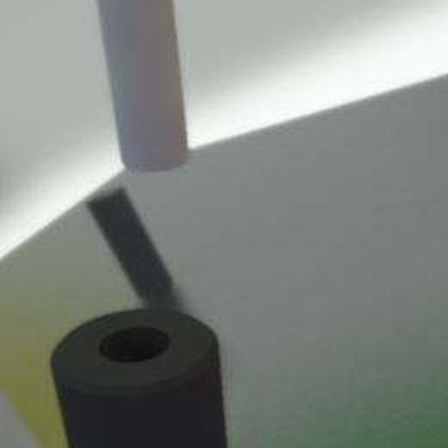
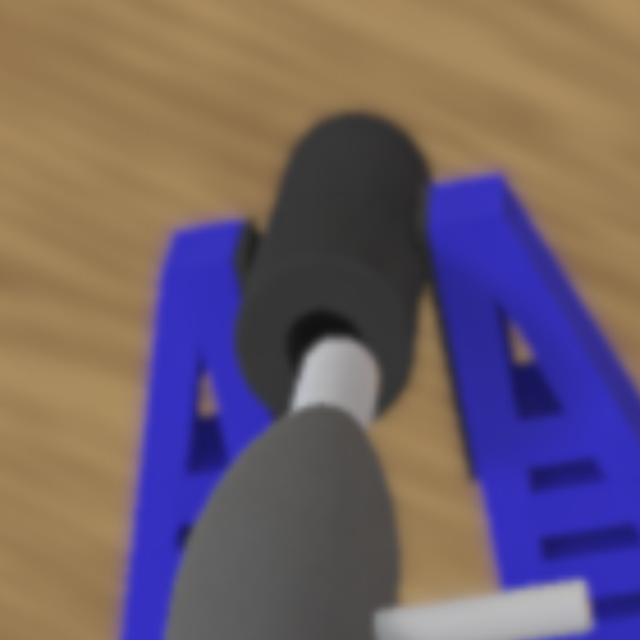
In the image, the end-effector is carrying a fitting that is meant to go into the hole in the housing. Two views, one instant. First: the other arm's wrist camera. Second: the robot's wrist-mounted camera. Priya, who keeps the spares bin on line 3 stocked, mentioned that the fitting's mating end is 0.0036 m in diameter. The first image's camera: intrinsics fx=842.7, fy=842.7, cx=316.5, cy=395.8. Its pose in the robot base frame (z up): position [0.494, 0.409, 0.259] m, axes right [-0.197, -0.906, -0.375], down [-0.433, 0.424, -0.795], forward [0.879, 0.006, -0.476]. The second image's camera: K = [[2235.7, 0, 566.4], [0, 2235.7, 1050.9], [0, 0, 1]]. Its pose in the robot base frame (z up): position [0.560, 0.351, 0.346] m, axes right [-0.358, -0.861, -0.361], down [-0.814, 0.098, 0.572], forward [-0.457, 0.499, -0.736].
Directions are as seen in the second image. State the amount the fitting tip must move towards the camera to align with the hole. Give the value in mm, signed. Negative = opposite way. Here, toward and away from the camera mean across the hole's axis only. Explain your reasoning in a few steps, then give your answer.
The second image: tip at (341,375), hole at (324,348)
The first image: tip at (156,161), hole at (134,344)
Let g be the gap along the axis, d the offset away from the second image's camera, and s the offset to the right in the second image
s ≈ 1.1 mm
In the second image it looks 1.0 mm out along the axis: 0.35 g + 0.94 d - 0.01 s = 1.0
In the first image it looks 9.5 mm out along the axis: 0.87 g - 0.38 d - 0.31 s = 9.5
Solving: g = 10.1 mm, d = -2.7 mm
Final answer: -2.7
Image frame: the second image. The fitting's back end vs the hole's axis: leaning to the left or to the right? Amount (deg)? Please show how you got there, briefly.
Tip at (341,375)
20 mm back along its center line: (299,549)
If it were straight, that would be at (306,549)
The difference has a component of 6.7 px to the left
At about 24.44 px/mm, that's 6.7 / 24.44 = 0.3 mm
Its back end leans asin(0.3 / 20) = 1° that way, so its tip points to the right
Final answer: left, 1°
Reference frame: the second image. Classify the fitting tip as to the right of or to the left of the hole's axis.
right
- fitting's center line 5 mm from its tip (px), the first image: (143,63)
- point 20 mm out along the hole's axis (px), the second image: (290,502)
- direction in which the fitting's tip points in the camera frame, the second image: [0.01, -0.60, 0.80]
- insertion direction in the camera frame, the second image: [-0.01, -0.60, 0.80]
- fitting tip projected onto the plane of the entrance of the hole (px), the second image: (355,305)
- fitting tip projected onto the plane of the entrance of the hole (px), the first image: (175,327)
